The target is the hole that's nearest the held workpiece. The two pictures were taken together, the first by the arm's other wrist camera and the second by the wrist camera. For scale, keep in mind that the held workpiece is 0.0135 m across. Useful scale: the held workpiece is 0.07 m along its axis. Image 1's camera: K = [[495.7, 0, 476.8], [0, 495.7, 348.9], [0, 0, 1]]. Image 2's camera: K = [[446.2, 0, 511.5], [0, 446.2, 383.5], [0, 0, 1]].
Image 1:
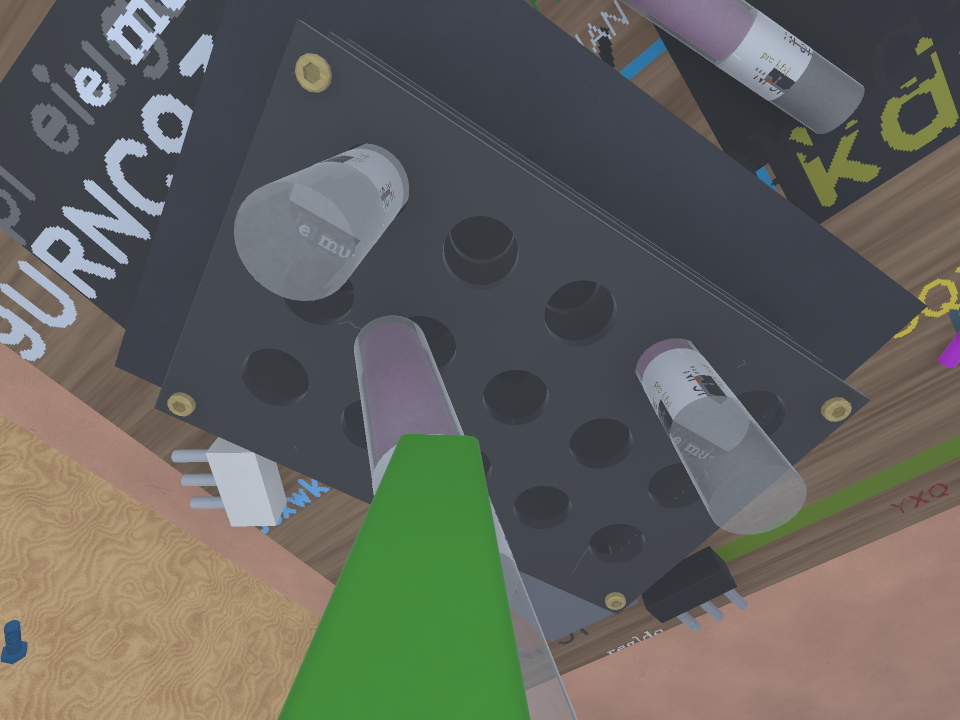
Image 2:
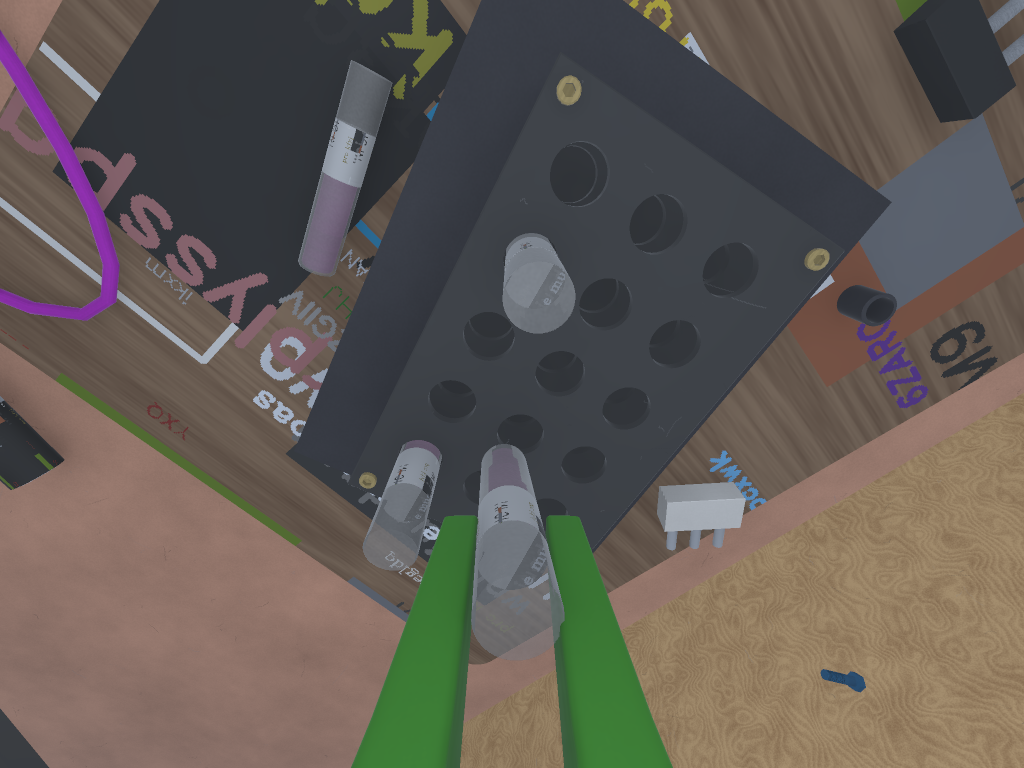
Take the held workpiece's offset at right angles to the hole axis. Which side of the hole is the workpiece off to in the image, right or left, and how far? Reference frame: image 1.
Left, 6.1 mm
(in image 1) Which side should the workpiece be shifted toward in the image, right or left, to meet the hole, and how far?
Right, 6.1 mm
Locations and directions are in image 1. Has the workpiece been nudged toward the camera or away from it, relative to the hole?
Toward it
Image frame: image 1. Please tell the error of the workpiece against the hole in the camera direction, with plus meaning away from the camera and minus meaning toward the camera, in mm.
-3.4 mm
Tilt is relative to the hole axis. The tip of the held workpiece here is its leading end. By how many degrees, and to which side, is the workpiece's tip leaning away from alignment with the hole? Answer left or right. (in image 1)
17 degrees, left
